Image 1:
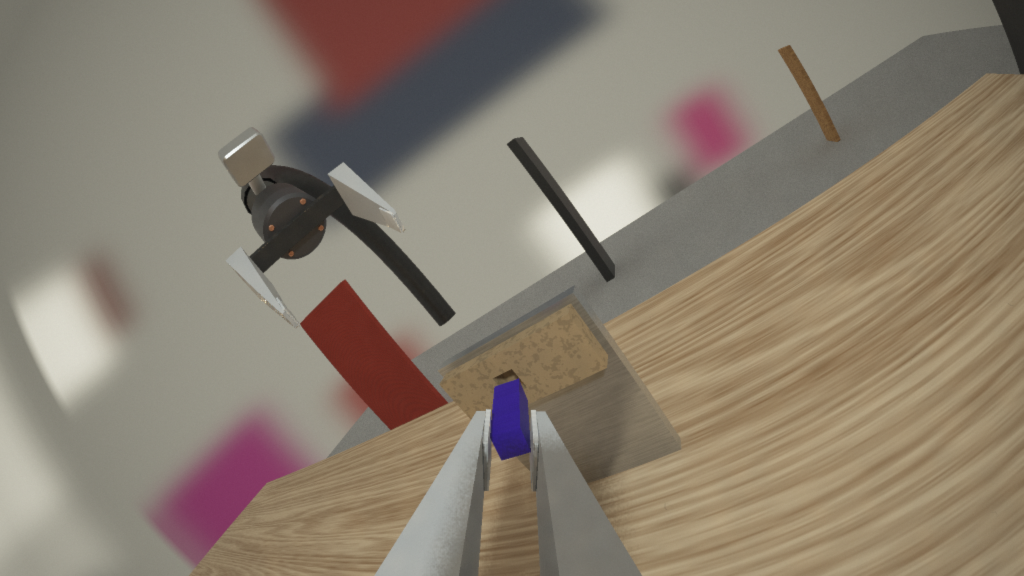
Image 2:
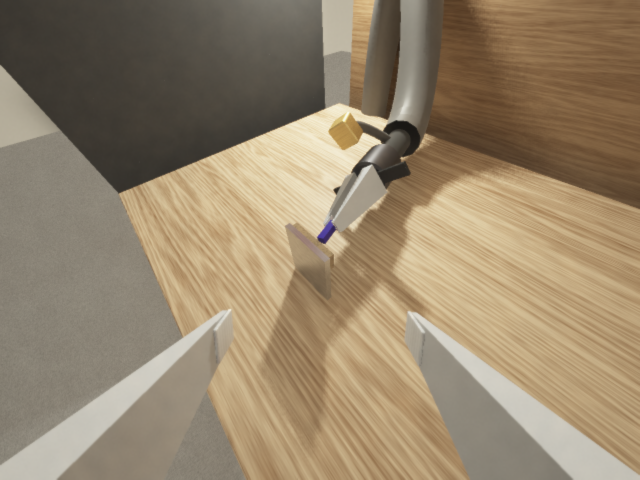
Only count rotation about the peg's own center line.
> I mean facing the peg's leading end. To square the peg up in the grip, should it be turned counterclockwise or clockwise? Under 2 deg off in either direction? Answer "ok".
counterclockwise
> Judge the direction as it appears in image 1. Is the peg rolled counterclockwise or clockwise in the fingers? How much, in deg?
21 deg counterclockwise
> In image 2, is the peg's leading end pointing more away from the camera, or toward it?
toward
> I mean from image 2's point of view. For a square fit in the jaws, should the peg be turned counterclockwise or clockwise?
counterclockwise
